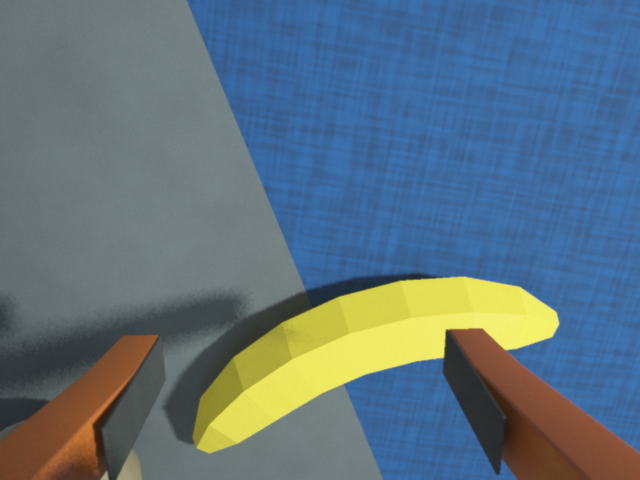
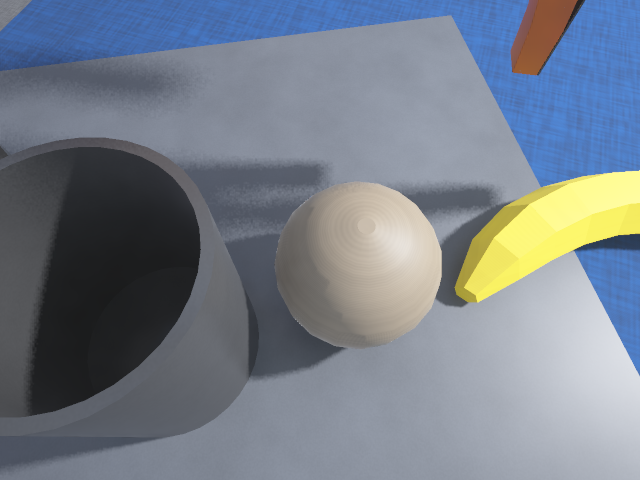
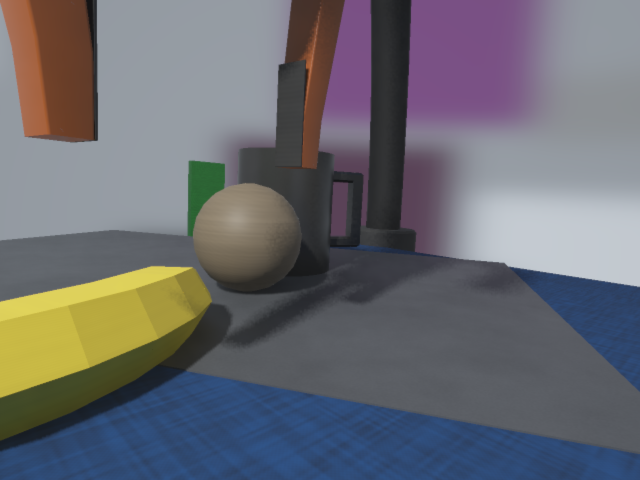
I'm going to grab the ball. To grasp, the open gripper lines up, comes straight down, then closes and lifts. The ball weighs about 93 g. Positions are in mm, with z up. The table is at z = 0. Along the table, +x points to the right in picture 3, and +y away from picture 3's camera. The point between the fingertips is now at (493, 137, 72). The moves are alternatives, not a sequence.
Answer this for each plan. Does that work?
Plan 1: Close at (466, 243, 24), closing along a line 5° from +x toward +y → No.
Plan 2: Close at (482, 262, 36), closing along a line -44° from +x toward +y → Yes.
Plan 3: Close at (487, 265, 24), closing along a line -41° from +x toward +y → Yes.
